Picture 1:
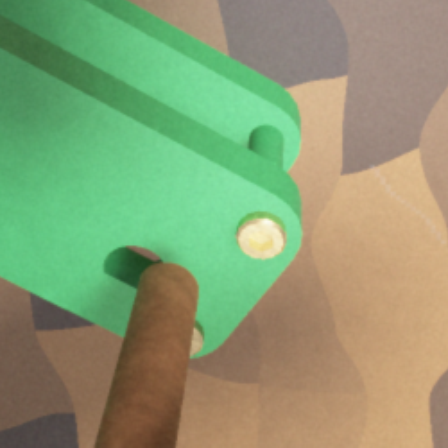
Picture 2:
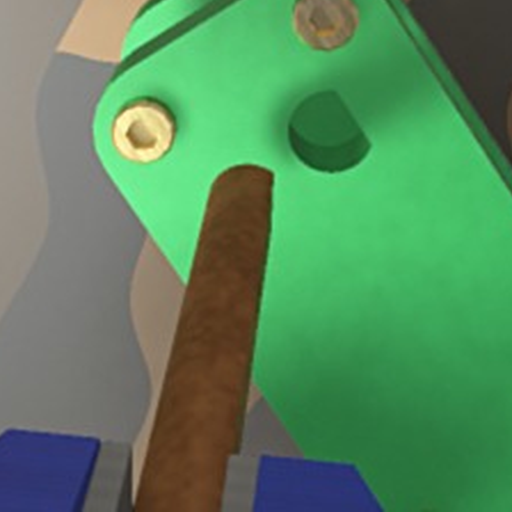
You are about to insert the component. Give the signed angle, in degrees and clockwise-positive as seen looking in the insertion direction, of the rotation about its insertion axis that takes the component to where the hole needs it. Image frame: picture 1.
-35°
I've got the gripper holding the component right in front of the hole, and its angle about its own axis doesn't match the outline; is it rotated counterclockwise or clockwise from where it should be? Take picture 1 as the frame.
It's rotated 35° clockwise from where it should be.
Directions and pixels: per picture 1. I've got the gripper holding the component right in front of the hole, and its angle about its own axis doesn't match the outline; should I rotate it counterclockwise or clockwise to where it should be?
Rotate it 35° counterclockwise.
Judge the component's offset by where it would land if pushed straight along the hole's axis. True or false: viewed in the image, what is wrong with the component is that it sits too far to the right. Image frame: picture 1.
True
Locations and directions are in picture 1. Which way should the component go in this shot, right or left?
It should go left.
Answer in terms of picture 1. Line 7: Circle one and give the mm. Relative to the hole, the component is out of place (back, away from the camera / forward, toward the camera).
Forward, toward the camera, 6.6 mm
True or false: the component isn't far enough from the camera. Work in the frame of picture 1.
True
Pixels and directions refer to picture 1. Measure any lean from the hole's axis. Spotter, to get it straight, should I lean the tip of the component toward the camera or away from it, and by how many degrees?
Toward the camera, 10°
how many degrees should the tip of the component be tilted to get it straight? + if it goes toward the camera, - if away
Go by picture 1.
+10°
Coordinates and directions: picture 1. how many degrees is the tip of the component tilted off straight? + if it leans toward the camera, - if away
-10°
